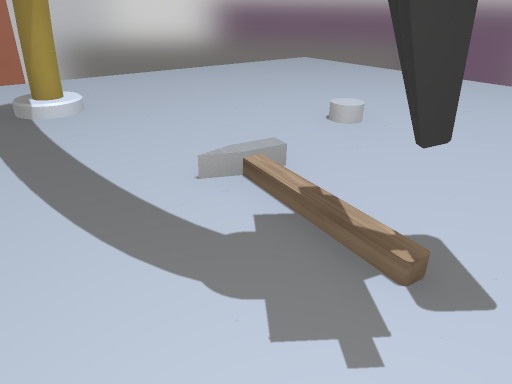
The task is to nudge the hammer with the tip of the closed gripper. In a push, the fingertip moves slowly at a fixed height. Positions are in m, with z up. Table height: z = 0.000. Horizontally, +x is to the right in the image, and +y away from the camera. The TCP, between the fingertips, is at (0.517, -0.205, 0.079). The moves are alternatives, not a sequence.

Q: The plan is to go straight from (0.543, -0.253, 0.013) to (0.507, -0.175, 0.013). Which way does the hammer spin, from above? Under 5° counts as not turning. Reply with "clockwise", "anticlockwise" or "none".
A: none

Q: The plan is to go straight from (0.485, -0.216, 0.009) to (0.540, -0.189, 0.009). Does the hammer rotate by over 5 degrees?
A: Yes

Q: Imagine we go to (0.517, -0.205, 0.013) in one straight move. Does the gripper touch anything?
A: Yes.

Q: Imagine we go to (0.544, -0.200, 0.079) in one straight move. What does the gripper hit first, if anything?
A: Nothing

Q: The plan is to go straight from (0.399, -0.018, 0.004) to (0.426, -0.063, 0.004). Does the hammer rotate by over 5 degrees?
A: No.

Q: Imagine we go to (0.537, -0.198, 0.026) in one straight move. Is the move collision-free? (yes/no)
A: yes
